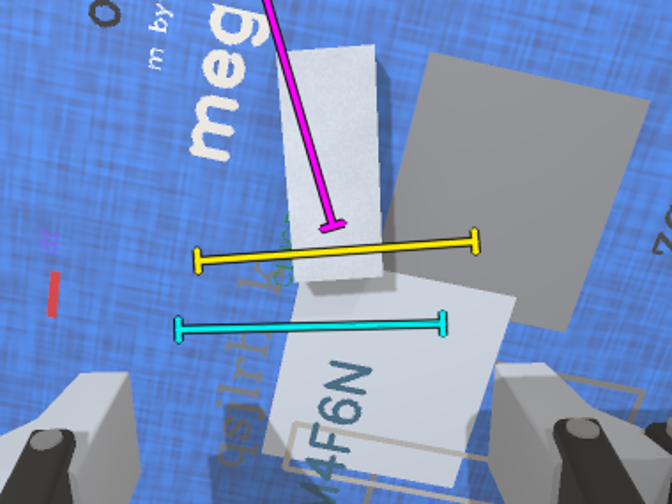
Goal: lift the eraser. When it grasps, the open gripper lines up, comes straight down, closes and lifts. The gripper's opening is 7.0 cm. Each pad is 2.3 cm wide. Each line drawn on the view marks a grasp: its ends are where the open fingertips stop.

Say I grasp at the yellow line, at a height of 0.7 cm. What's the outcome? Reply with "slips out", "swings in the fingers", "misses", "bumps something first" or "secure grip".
secure grip
